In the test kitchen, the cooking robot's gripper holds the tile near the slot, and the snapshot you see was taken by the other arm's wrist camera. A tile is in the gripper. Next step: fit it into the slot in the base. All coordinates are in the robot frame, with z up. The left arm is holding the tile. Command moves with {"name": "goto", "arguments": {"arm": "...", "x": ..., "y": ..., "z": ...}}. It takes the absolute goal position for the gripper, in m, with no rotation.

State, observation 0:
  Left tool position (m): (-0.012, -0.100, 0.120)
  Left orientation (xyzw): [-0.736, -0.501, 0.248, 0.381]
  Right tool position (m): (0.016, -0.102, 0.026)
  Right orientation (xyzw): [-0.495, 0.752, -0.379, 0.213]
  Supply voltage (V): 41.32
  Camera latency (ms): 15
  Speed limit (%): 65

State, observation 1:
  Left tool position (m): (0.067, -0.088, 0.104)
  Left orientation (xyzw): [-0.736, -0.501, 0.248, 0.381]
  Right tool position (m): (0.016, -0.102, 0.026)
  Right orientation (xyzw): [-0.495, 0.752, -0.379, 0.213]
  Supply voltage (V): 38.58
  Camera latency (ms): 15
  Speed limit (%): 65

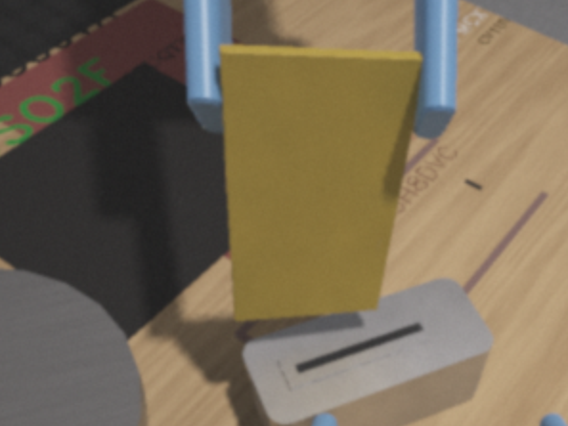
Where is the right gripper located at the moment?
(0.016, -0.102, 0.026)

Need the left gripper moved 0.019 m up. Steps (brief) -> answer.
Now at (0.067, -0.088, 0.104)
Move by (0.000, 0.000, 0.019)
x: 0.067 + 0.000 = 0.067
y: -0.088 + 0.000 = -0.088
z: 0.104 + 0.019 = 0.123
Answer: {"name": "goto", "arguments": {"arm": "left", "x": 0.067, "y": -0.088, "z": 0.123}}

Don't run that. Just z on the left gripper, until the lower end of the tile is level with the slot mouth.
{"name": "goto", "arguments": {"arm": "left", "x": 0.067, "y": -0.088, "z": 0.092}}
